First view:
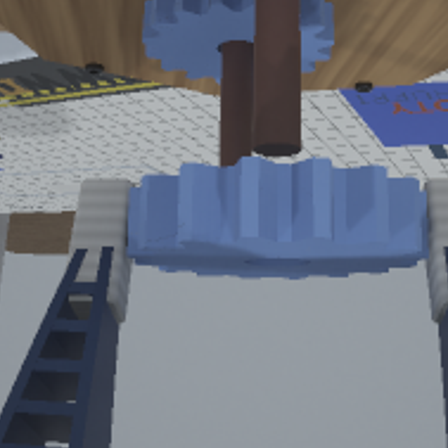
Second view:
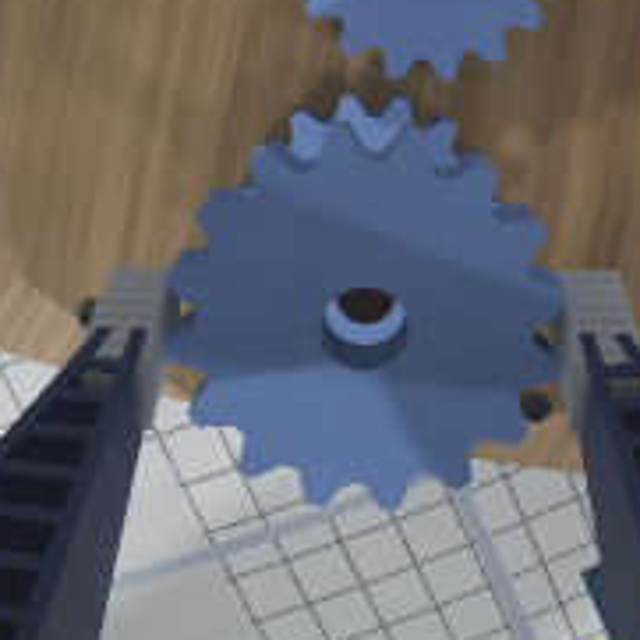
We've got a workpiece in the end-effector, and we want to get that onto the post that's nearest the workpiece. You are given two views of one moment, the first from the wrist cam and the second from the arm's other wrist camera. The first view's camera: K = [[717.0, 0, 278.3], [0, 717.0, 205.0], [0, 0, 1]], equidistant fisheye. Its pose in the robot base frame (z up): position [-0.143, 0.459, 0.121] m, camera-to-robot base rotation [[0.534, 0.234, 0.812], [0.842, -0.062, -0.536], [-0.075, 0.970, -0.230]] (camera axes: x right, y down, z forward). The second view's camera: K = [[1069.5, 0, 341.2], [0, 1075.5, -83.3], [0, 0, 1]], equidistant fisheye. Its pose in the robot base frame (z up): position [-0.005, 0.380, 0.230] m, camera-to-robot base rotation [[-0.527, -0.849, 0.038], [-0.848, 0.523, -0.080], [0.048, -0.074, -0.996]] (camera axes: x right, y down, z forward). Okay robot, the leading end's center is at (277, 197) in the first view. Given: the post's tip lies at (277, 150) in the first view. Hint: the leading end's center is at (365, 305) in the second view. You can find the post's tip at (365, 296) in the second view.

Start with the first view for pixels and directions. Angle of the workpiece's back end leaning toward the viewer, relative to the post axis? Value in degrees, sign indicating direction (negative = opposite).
-0.1
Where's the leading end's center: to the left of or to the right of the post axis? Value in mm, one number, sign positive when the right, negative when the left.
0.1
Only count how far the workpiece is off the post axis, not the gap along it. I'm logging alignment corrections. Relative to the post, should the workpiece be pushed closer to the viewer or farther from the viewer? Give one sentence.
It should be pushed closer to the viewer.
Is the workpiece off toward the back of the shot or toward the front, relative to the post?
Toward the back
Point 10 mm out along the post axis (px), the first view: (277, 207)
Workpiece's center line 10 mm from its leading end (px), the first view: (277, 255)
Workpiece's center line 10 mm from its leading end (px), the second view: (364, 327)
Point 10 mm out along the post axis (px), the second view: (365, 315)
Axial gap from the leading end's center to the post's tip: 8.1 mm
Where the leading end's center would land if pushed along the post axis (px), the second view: (365, 290)
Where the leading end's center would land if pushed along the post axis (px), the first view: (277, 151)
